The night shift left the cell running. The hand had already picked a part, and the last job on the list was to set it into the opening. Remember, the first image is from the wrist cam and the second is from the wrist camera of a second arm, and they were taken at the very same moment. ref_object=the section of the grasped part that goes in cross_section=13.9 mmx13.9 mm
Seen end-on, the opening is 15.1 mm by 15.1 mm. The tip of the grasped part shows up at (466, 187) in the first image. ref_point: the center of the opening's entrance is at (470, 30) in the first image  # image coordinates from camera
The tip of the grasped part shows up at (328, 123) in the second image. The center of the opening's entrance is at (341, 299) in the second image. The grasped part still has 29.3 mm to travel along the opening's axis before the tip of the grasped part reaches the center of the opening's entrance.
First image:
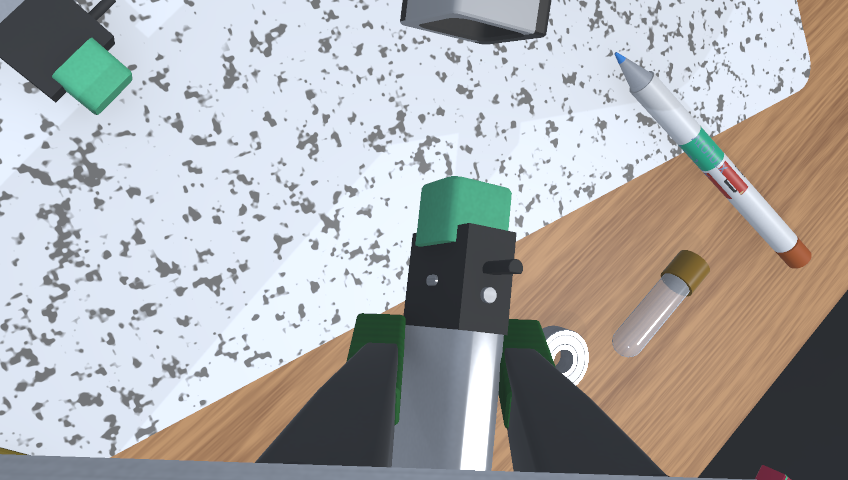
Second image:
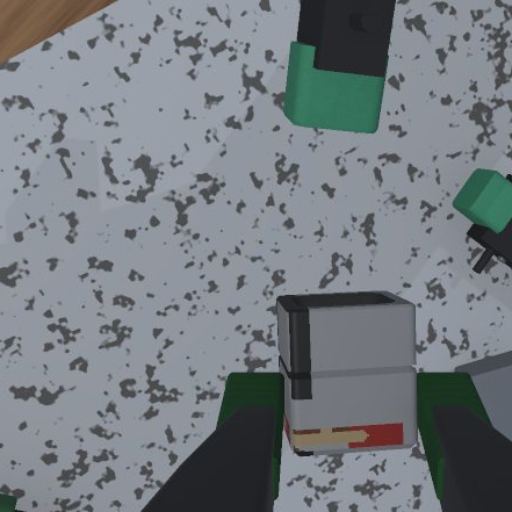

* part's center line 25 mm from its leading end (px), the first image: (453, 317)
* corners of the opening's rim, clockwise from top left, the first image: (417, 26), (458, 17), (527, 35), (481, 41)
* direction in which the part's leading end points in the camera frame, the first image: [0.11, -0.98, 0.14]
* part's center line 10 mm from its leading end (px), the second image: (336, 60)
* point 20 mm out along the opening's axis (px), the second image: (338, 181)
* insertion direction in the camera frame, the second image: [0.03, 0.99, 0.10]
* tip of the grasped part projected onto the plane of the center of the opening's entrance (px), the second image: (333, 301)
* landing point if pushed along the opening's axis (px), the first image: (487, 31)
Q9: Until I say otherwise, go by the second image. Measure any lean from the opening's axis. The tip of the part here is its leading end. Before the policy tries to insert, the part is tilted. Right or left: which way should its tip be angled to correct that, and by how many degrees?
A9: Right, 9 degrees
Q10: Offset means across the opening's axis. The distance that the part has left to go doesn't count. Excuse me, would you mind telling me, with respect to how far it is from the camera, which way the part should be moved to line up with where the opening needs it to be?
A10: Farther from the camera
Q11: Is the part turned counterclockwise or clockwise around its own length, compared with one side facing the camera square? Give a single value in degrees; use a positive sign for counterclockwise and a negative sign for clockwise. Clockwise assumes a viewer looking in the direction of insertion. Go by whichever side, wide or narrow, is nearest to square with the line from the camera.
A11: 12
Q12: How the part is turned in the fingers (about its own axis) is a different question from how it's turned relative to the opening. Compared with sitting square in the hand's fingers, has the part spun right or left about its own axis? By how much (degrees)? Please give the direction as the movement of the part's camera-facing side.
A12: left, 27 degrees
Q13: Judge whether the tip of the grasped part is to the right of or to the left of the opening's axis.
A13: left
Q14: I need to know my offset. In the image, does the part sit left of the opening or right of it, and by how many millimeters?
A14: Left of it, 1 mm
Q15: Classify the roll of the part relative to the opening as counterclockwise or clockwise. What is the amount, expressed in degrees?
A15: counterclockwise, 3 degrees
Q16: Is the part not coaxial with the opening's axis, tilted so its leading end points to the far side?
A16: yes
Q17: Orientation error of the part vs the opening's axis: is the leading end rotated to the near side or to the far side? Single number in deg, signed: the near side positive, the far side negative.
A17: -13
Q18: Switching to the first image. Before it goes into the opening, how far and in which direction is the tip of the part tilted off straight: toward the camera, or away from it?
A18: 16° away from the camera
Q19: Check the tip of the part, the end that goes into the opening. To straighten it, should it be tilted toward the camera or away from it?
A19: Toward the camera
